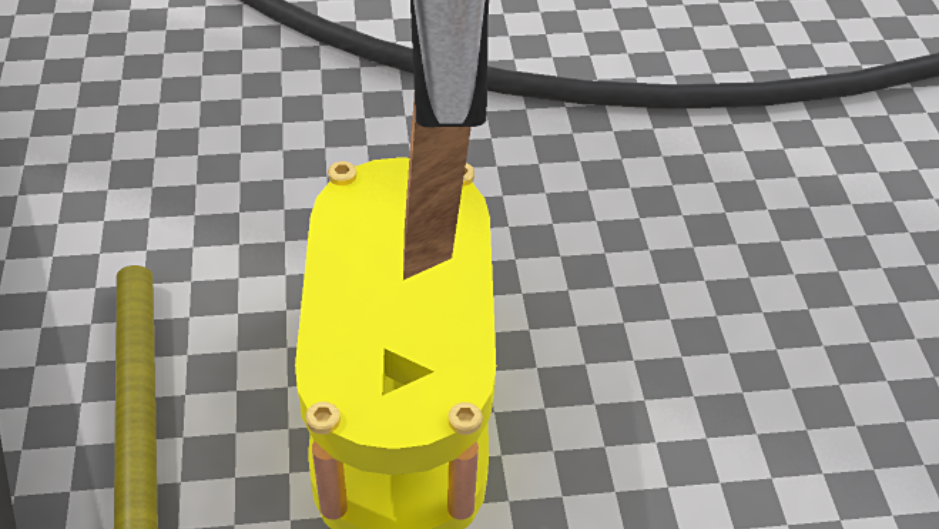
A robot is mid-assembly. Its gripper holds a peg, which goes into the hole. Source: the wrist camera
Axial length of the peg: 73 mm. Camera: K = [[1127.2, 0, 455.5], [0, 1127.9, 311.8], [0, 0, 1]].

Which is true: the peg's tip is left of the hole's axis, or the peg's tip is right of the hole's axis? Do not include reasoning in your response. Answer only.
Right

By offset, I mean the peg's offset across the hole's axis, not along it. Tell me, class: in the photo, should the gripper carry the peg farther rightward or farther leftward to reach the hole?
It should carry it farther leftward.

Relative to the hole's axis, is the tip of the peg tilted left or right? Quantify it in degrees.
3 deg left

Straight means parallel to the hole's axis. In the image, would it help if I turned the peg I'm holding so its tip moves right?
Yes

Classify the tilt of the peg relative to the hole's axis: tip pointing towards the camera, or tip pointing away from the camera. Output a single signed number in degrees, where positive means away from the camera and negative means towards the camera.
11

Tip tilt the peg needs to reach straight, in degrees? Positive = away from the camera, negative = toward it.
-11°

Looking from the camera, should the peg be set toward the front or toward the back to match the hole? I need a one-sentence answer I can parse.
It should be set toward the back.

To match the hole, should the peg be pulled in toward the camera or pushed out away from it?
Pushed out
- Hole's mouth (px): (400, 371)
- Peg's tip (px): (419, 258)
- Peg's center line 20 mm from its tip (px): (427, 177)
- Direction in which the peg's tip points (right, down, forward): [-0.08, 0.49, 0.87]
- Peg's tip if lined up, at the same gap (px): (396, 243)
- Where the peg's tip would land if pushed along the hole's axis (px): (420, 385)
